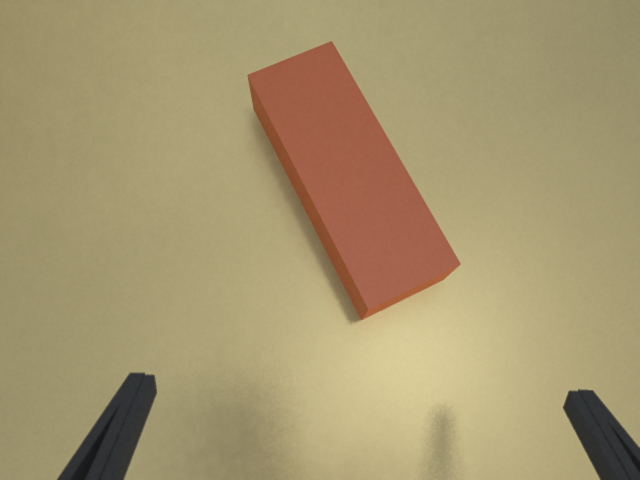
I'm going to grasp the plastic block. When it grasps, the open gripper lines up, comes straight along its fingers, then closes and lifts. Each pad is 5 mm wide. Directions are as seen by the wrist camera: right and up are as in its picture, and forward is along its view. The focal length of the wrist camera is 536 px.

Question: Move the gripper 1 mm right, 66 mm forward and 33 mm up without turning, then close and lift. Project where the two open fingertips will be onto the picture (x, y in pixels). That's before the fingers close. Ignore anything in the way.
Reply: (226, 217) and (471, 227)

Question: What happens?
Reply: It's held firmly, and lifts cleanly.

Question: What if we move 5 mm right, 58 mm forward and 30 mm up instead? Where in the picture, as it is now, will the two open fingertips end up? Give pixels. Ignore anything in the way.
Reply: (233, 225) and (489, 236)

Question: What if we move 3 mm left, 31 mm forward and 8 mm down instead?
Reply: (183, 380) and (494, 392)

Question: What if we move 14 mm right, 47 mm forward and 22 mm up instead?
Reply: (260, 253) and (535, 265)

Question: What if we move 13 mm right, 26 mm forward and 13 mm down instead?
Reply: (247, 408) and (569, 421)
